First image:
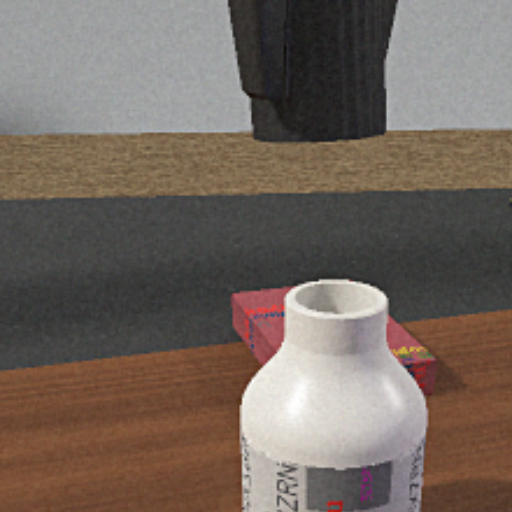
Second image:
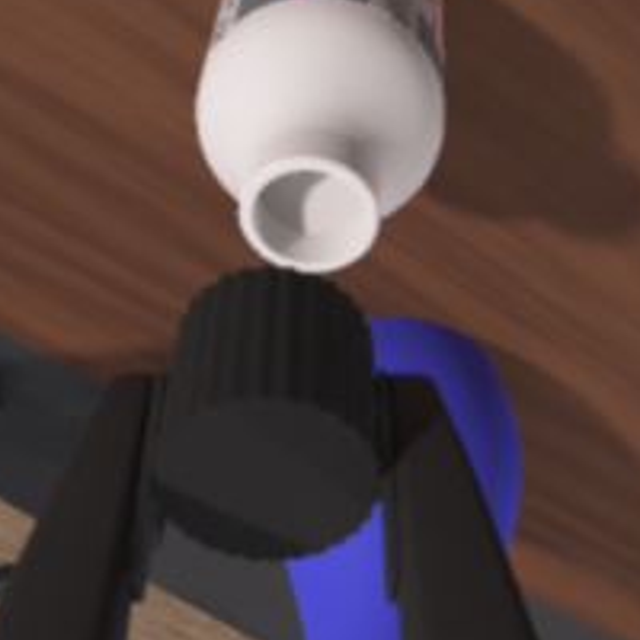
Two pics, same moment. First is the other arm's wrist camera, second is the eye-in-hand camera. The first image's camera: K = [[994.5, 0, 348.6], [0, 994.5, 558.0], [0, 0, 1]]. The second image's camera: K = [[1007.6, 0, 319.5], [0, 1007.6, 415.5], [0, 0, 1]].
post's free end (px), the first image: (336, 297)
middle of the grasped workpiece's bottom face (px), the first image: (320, 135)
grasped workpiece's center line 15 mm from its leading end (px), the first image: (315, 57)
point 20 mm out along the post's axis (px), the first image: (338, 211)
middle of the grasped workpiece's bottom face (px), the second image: (274, 349)
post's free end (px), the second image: (308, 218)
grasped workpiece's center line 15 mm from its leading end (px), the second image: (271, 416)
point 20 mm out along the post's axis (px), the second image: (300, 296)
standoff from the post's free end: 36.0 mm
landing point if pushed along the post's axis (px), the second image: (294, 200)
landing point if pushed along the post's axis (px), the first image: (318, 297)
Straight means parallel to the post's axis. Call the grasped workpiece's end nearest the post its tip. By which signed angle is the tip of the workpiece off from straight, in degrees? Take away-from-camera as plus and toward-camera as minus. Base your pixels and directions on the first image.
-7°
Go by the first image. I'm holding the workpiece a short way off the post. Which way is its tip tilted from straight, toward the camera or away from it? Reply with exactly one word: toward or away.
toward
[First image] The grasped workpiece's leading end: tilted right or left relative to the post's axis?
right
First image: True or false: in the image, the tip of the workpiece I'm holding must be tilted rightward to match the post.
False
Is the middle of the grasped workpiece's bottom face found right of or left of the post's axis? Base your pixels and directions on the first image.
left
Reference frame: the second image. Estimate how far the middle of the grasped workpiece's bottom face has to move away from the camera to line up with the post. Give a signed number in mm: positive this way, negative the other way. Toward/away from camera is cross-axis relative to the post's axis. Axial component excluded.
3.4
